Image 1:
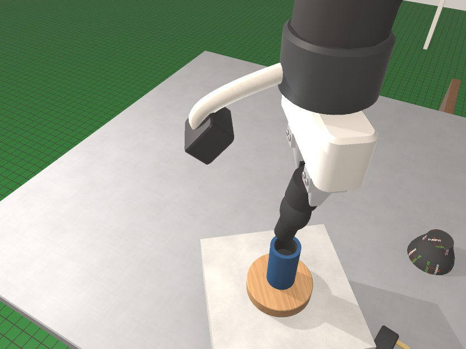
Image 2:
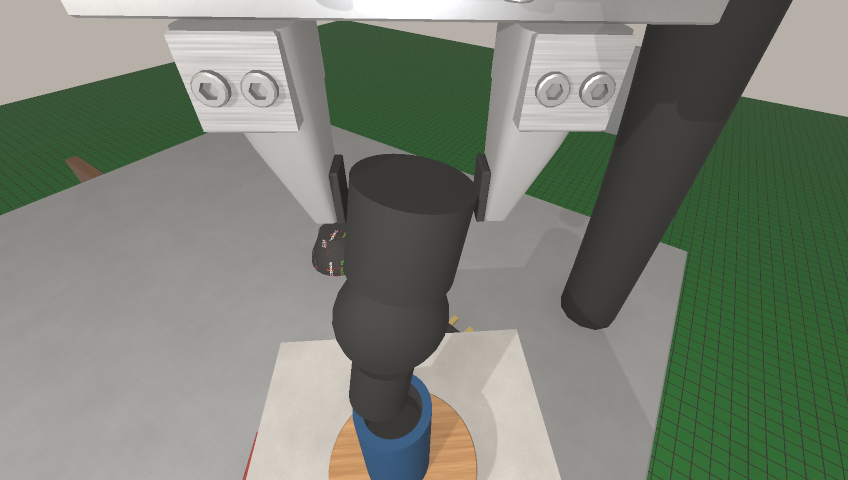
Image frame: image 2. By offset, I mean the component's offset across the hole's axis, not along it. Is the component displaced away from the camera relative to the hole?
No

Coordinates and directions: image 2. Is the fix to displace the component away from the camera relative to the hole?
Yes

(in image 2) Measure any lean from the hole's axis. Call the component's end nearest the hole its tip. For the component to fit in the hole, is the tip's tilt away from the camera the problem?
No

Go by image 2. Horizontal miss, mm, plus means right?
-5.3 mm

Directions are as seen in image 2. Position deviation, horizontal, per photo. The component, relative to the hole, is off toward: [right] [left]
Left

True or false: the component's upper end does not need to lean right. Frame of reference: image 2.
true

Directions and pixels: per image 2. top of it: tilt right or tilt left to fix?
left

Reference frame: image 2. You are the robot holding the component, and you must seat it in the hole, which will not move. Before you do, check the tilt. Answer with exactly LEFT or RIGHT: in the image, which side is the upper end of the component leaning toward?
RIGHT
